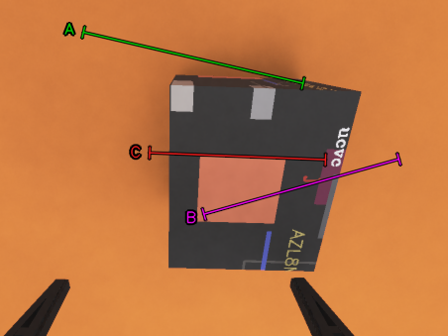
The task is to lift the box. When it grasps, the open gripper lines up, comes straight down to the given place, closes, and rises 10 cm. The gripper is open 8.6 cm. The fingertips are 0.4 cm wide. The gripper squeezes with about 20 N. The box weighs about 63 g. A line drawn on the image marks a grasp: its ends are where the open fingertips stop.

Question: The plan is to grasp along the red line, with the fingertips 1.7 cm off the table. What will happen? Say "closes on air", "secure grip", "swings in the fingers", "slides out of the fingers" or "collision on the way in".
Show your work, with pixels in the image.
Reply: Open fingertips: [149, 152] and [325, 159]
Way in: clear.
The fingers overlap it by 4.4 cm from their tips.
Width at the pads: 5.9 cm
Once gripped, the pads press on it head-on.
Weight: about 63 g
Center of mass: [239, 165], 0.1 cm horizontally from the middle of where it's gripped
The pads can hold that.
Answer: secure grip
